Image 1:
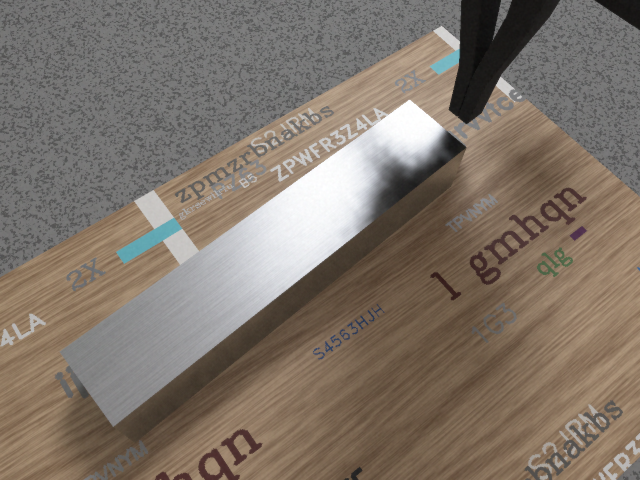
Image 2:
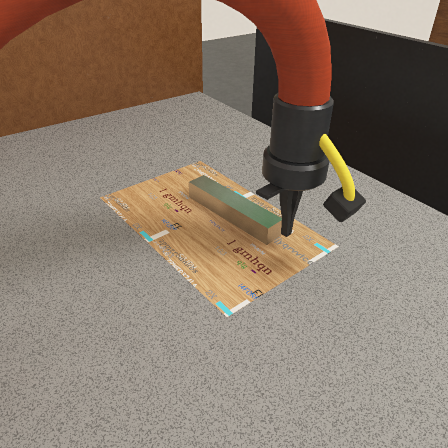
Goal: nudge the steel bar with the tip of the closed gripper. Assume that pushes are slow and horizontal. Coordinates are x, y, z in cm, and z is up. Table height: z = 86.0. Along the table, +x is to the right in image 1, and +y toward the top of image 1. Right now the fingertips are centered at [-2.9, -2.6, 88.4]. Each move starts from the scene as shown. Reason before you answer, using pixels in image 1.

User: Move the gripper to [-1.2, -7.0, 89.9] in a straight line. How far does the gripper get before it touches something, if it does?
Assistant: Path of the gripper's tip: [465, 111] to [528, 171]
Height above the table: 2.4 cm to 3.9 cm
Nothing is in the way.
Answer: All the way

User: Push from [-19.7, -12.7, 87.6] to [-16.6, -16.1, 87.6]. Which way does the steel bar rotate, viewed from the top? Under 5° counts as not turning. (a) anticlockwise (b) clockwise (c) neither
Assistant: Center of mass: [284, 256]
Path: [72, 315] to [136, 401]
Looking along the push, its line passes 8.1 cm right of the center of mass.
Pushing on the right turns it counterclockwise.
Answer: a

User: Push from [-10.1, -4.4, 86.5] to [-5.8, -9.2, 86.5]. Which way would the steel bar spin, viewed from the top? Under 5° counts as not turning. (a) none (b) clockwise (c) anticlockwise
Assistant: Center of mass: [284, 256]
Path: [312, 163] to [406, 252]
Looking along the push, its line passes 4.6 cm left of the center of mass.
Pushing on the left turns it clockwise.
Answer: b

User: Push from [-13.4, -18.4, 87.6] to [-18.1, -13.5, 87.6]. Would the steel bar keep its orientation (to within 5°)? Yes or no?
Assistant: Center of mass: [284, 256]
Path: [217, 468] to [109, 335]
Looking along the push, its line passes 7.4 cm left of the center of mass.
Pushing on the left turns it clockwise.
Answer: No

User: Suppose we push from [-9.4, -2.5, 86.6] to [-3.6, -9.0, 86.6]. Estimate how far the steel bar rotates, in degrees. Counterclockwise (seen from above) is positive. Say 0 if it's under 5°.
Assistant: Center of mass: [284, 256]
Path: [326, 130] to [458, 250]
Looking along the push, its line passes 6.4 cm left of the center of mass.
Pushing on the left turns it clockwise.
Answer: -35

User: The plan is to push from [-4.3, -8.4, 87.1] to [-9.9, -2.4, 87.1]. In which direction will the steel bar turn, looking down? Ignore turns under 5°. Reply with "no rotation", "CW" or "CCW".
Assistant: Center of mass: [284, 256]
Path: [442, 231] to [316, 122]
Looking along the push, its line passes 6.2 cm right of the center of mass.
Pushing on the right turns it counterclockwise.
Answer: CCW
